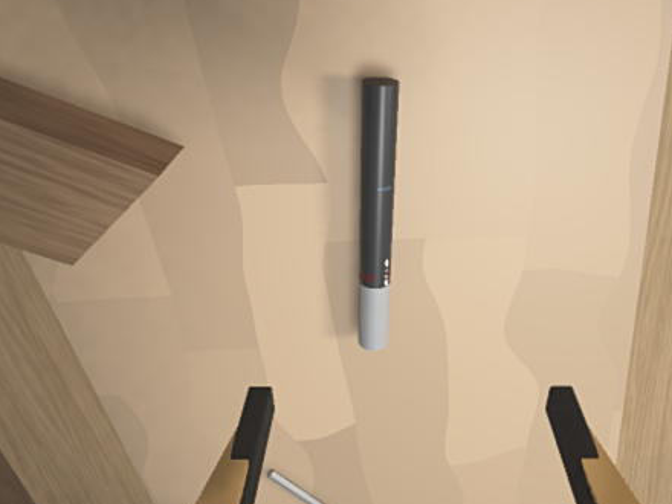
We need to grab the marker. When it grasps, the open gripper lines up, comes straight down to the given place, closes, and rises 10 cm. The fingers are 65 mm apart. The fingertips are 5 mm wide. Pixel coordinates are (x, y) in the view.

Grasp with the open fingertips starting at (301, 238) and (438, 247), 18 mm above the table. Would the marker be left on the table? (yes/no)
yes
